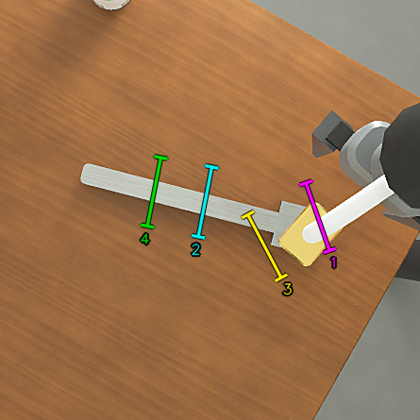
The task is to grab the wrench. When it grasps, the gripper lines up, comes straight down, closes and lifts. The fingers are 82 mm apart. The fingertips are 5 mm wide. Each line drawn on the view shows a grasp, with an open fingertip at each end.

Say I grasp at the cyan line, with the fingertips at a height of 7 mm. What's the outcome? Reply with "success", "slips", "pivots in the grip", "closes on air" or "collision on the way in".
success
